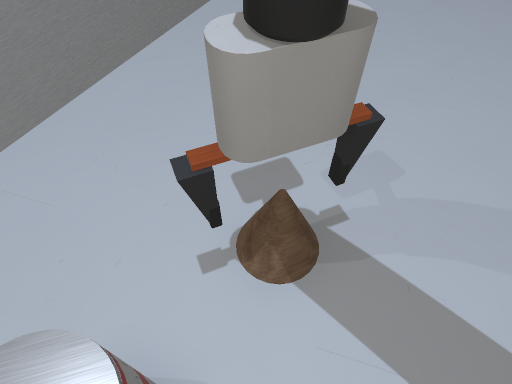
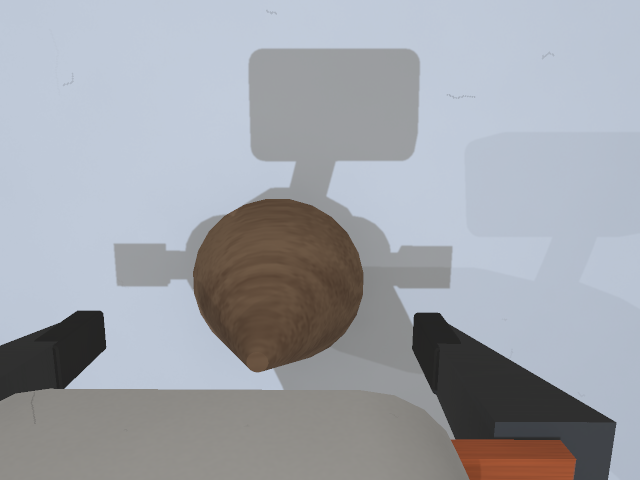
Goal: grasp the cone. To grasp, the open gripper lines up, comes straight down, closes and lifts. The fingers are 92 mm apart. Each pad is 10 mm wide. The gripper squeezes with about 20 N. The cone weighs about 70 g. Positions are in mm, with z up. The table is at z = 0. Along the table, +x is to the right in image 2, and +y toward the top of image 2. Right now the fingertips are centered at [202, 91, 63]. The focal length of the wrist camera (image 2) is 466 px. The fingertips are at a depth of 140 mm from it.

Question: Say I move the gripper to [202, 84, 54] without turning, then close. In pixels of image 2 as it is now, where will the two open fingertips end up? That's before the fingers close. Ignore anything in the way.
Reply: [118, 339] and [404, 341]

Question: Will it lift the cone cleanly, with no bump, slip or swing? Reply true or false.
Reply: true

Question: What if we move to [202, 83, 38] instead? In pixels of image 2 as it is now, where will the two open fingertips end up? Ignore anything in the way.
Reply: [139, 324] and [397, 326]

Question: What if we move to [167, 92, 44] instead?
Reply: [27, 306] and [298, 308]

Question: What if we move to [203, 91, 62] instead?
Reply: [110, 329] and [414, 331]

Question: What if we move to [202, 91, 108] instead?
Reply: [8, 414] and [457, 416]

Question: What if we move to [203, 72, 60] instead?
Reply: [117, 383] and [411, 385]

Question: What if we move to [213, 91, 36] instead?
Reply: [169, 300] and [428, 302]
